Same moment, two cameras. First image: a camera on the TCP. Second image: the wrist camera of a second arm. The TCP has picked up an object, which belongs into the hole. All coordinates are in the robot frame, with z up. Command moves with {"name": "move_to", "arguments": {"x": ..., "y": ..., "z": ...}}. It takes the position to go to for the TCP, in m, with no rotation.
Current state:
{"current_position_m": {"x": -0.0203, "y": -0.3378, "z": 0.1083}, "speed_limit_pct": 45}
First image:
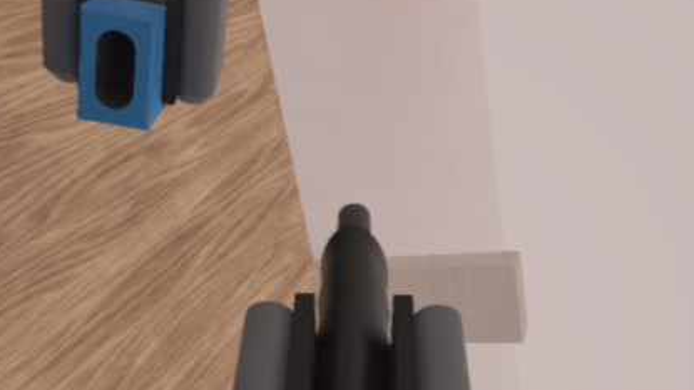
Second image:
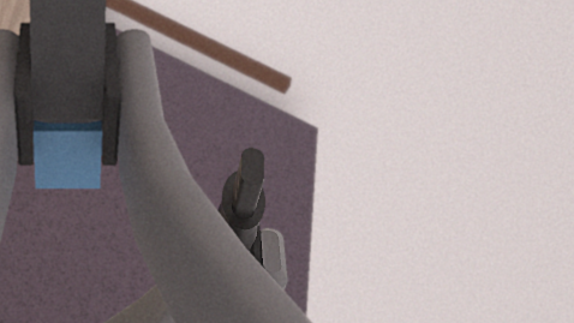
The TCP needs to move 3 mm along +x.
{"name": "move_to", "arguments": {"x": -0.0173, "y": -0.3378, "z": 0.1083}}
